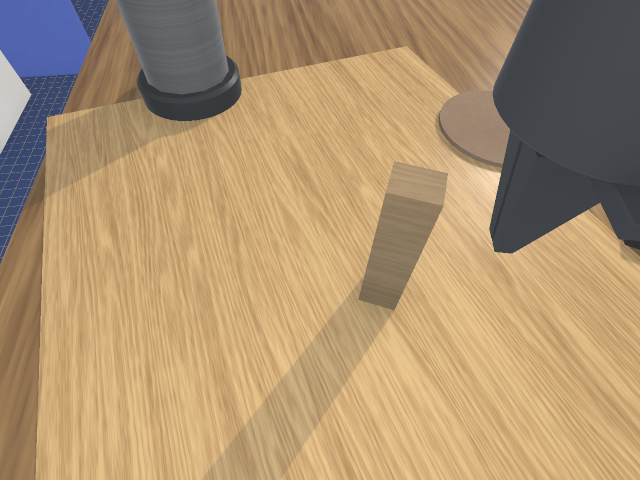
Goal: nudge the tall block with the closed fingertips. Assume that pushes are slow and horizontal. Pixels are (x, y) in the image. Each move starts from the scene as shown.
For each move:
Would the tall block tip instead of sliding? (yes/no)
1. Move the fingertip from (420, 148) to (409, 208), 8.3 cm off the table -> yes
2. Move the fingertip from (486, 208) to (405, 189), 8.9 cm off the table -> yes
